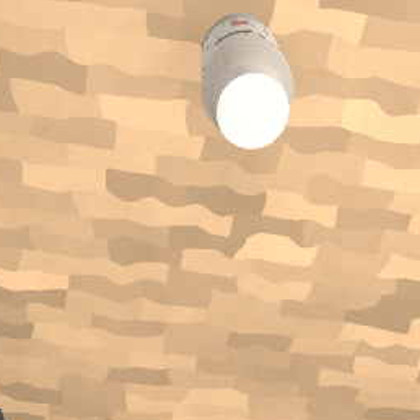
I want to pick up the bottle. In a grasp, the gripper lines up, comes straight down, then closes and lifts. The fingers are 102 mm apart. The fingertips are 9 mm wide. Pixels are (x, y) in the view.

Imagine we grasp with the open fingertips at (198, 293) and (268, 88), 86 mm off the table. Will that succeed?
No.
